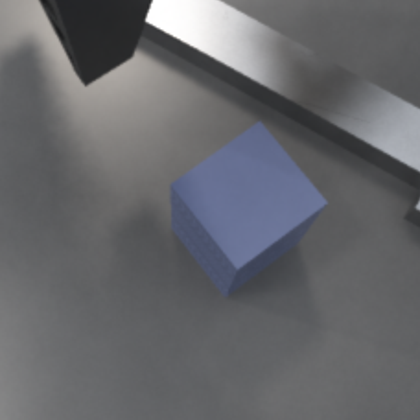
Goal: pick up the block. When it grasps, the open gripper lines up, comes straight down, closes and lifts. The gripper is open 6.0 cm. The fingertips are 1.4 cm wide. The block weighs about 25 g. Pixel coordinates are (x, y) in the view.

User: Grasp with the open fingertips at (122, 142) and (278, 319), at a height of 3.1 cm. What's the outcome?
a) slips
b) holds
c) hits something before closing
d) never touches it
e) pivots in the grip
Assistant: b
